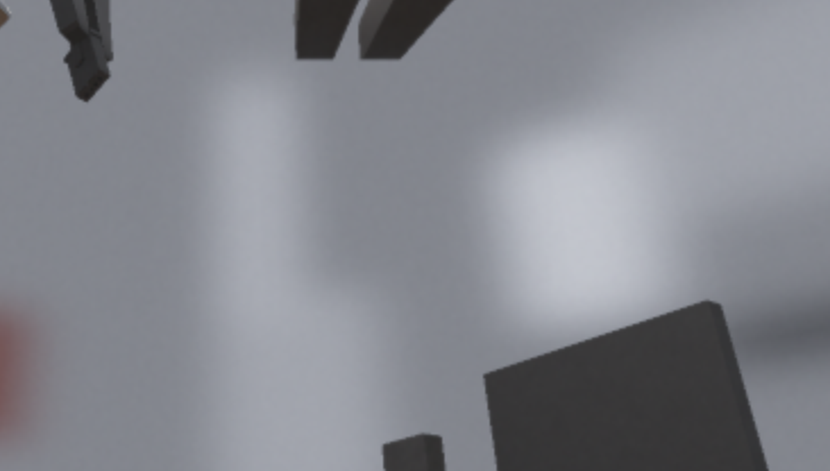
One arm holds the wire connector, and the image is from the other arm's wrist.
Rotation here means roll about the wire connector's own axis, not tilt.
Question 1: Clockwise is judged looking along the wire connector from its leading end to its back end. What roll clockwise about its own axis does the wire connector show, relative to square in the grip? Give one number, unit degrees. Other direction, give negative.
-18
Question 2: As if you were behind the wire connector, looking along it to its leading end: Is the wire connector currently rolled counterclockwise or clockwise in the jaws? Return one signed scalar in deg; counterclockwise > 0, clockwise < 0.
-18
